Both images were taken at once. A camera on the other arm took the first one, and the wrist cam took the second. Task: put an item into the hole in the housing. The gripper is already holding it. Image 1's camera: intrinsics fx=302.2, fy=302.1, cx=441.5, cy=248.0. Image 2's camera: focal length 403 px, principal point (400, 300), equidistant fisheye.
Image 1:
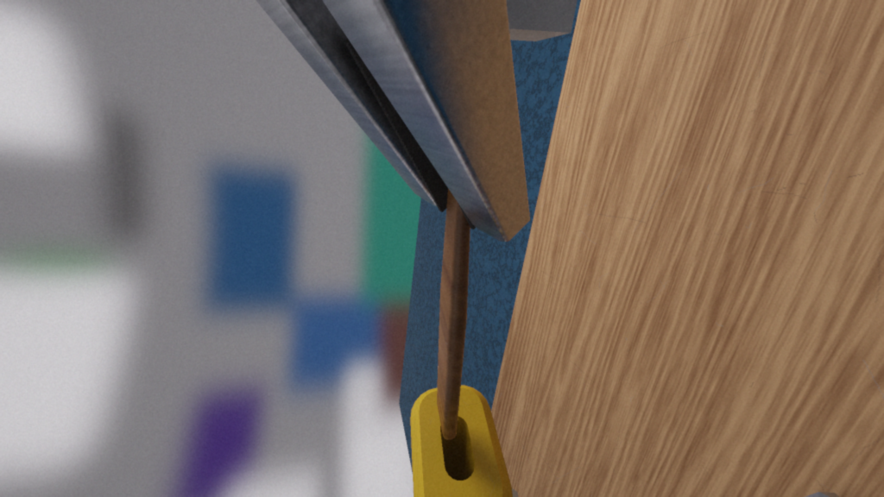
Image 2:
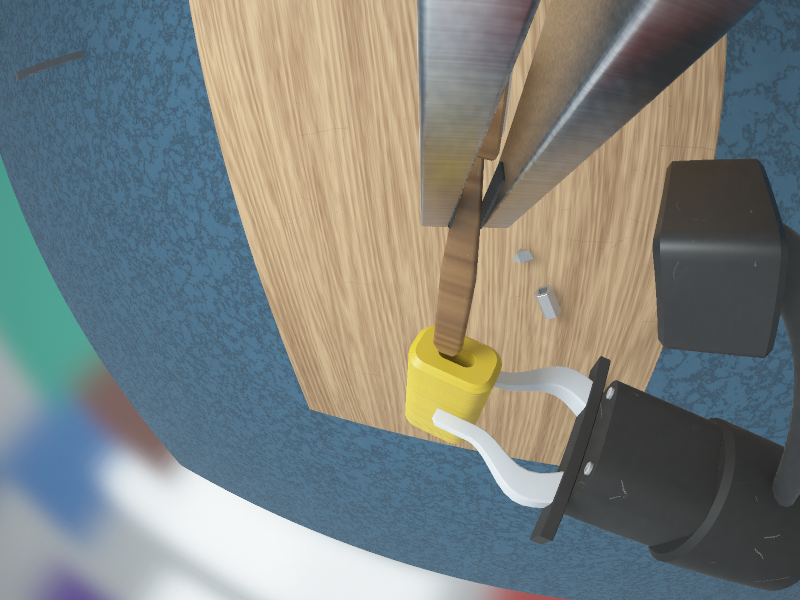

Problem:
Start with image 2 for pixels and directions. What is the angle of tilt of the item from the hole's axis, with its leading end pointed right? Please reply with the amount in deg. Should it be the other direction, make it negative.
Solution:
2
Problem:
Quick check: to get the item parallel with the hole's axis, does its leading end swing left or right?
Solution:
Left
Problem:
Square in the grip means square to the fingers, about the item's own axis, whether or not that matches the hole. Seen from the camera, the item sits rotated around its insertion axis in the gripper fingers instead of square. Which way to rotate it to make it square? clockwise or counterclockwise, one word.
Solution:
counterclockwise
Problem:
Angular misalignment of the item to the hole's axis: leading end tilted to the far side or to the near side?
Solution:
Near side
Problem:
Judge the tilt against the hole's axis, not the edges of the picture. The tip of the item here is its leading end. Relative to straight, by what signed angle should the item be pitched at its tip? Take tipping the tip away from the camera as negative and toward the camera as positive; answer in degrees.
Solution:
-3°
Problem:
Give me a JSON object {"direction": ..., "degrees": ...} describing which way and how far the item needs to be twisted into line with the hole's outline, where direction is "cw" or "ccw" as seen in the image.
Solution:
{"direction": "cw", "degrees": 3}
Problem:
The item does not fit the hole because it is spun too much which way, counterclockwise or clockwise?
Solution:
counterclockwise
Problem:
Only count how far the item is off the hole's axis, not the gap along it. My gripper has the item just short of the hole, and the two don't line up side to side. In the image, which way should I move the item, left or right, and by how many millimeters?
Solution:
Right, 4.0 mm
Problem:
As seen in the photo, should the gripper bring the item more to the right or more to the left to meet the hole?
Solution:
It should bring it more to the right.
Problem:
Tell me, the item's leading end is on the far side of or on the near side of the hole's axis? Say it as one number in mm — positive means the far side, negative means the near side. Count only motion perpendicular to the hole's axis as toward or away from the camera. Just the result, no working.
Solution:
-1.4
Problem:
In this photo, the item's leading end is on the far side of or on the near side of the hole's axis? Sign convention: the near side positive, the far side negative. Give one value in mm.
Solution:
1.4
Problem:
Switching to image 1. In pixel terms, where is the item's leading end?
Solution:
(445, 426)
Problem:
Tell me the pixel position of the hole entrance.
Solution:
(456, 445)
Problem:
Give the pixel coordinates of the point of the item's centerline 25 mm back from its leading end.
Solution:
(449, 356)
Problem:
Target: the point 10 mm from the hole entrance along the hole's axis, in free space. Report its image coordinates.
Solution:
(457, 422)
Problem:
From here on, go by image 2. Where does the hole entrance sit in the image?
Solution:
(457, 354)
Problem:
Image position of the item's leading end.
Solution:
(446, 352)
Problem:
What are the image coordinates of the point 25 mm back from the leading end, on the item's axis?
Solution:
(453, 306)
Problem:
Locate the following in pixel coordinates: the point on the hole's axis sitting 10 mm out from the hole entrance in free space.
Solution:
(460, 340)
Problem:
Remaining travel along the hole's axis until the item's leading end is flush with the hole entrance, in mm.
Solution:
2.5 mm
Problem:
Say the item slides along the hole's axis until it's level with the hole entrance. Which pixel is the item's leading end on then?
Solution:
(445, 355)
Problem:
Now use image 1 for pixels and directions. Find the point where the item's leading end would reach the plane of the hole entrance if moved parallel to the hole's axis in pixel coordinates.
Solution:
(445, 431)
